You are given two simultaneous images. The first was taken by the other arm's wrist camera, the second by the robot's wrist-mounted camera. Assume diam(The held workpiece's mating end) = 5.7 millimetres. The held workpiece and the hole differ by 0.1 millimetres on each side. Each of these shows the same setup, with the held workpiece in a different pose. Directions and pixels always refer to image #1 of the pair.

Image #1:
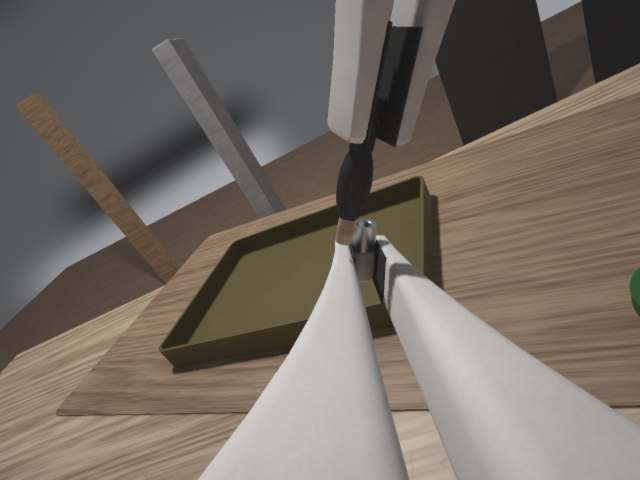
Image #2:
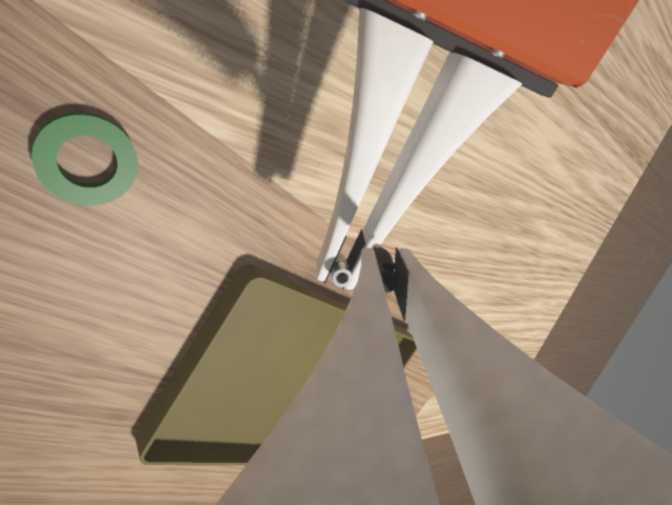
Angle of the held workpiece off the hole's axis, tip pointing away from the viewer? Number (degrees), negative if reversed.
1
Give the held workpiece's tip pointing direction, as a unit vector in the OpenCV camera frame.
[-0.13, 0.88, 0.45]

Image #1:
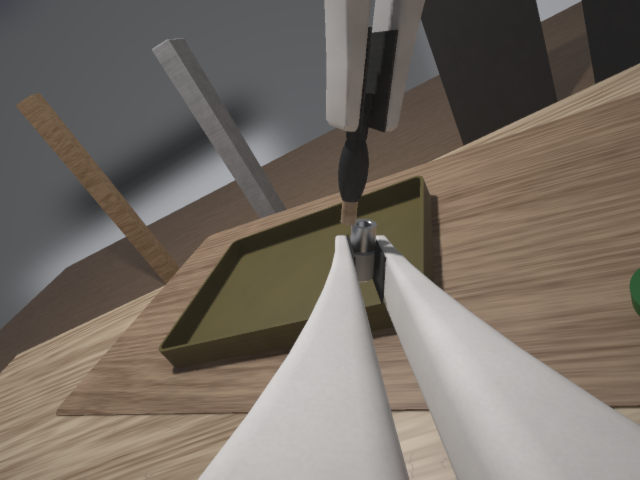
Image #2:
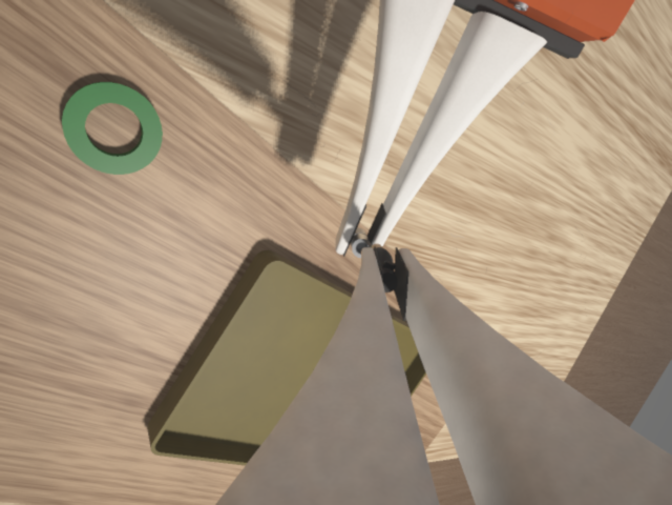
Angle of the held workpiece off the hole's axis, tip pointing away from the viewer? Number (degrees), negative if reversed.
-2
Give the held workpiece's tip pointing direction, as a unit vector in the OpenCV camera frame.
[-0.06, 0.91, 0.40]
